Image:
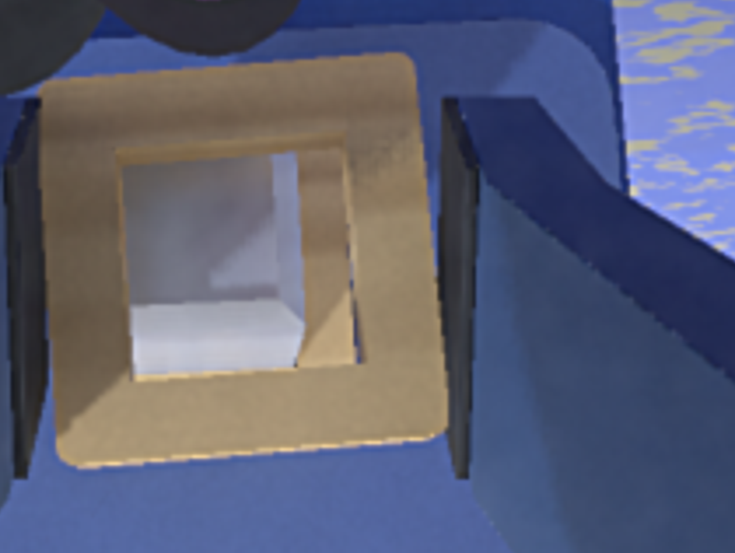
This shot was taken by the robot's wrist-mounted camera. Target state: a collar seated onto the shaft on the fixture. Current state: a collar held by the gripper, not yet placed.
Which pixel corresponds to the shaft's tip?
[193, 221]
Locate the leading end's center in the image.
[239, 267]
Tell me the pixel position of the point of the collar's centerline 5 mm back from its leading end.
[239, 259]
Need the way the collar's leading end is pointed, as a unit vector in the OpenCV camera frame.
[0.00, 0.21, 0.98]
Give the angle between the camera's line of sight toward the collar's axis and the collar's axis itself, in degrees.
7°
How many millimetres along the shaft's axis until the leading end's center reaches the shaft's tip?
Hard to tell from nearly end-on: roughly 0 to 9 mm. A look from the side would settle it.
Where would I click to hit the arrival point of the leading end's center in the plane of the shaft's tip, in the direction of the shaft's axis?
[239, 267]
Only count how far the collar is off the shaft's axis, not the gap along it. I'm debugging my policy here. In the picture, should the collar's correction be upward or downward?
Upward
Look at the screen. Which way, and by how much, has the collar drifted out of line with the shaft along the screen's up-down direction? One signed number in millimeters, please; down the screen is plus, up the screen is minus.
+3.6 mm
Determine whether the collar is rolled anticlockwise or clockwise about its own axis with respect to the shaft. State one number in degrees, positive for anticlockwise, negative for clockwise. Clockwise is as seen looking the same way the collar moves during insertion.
2
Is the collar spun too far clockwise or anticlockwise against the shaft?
anticlockwise
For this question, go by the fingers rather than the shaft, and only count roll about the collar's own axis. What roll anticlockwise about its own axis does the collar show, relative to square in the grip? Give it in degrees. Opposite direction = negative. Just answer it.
5
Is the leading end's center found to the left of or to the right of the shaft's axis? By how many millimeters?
right, 3.6 mm
